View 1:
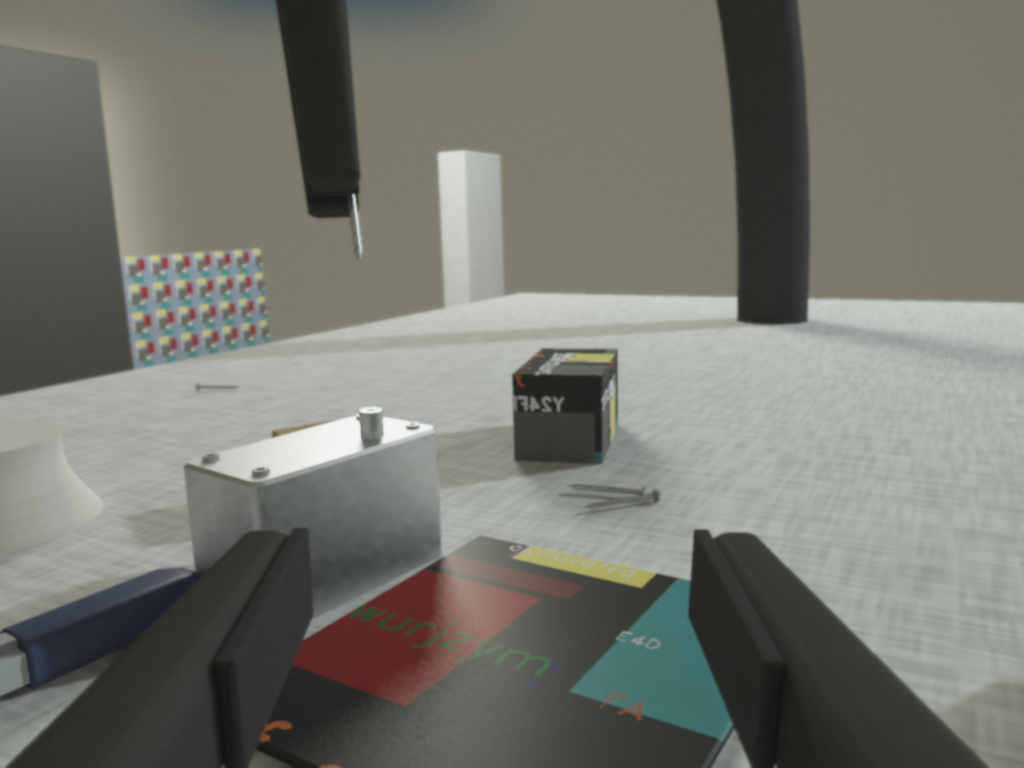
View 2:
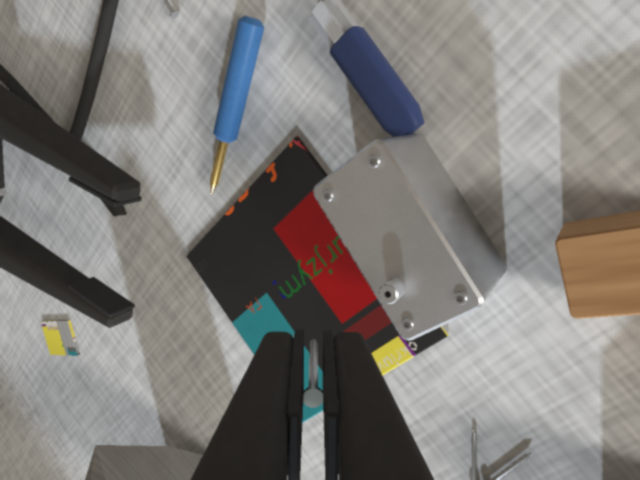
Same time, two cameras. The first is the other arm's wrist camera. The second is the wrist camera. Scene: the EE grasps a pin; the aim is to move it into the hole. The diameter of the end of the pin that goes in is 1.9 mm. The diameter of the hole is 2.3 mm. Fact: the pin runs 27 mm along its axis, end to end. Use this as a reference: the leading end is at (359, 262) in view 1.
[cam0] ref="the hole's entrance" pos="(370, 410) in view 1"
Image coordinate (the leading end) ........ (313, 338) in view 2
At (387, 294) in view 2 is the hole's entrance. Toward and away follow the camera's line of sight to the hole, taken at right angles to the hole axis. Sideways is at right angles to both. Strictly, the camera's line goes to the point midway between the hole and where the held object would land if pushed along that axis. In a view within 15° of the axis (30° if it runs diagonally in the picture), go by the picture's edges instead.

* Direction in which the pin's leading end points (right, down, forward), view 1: [0.17, 0.94, -0.31]
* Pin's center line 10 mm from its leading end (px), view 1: (355, 227)
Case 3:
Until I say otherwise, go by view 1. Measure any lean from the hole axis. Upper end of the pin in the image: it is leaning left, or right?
left
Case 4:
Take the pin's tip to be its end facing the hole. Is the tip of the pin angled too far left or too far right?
Too far right
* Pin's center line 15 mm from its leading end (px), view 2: (313, 368)
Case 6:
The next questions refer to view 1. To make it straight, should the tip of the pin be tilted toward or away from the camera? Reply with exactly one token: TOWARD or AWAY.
AWAY
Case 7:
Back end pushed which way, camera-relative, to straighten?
Toward the camera.
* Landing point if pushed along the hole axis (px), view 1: (368, 413)
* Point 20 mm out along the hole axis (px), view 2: (359, 317)
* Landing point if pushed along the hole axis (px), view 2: (377, 290)
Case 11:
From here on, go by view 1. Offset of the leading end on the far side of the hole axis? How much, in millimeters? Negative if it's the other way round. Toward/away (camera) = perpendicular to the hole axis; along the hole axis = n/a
-3.6
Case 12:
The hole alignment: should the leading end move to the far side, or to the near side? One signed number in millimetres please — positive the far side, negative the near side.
3.6
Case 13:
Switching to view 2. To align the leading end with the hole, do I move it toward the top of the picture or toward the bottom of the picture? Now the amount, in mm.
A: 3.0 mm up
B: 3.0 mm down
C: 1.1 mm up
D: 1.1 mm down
B
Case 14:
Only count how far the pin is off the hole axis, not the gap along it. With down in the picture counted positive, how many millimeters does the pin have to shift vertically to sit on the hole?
3.0 mm
